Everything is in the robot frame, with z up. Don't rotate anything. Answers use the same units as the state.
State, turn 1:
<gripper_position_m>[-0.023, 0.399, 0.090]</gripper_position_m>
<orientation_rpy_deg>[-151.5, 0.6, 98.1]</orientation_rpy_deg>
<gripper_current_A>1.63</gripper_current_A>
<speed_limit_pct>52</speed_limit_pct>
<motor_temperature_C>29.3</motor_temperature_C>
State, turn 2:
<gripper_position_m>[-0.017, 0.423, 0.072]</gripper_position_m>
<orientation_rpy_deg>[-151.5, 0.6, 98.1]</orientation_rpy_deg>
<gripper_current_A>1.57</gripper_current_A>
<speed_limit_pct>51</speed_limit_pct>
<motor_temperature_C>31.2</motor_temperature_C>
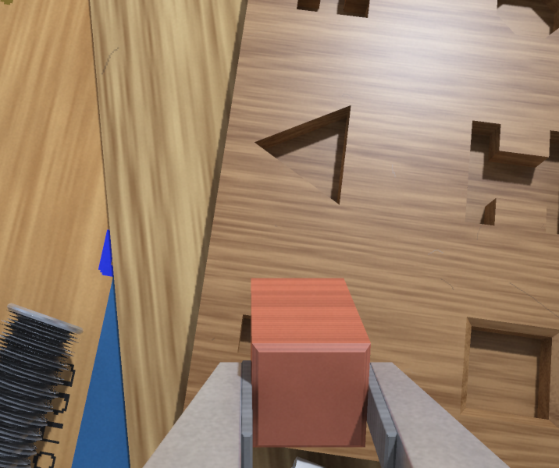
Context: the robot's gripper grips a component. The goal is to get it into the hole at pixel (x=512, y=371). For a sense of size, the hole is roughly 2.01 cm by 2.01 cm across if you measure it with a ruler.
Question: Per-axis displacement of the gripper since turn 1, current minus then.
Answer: [0.006, 0.024, -0.018]
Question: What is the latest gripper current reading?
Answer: 1.57 A
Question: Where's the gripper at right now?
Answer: [-0.017, 0.423, 0.072]
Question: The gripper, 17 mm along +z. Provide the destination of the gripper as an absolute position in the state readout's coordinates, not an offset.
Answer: [-0.017, 0.423, 0.089]
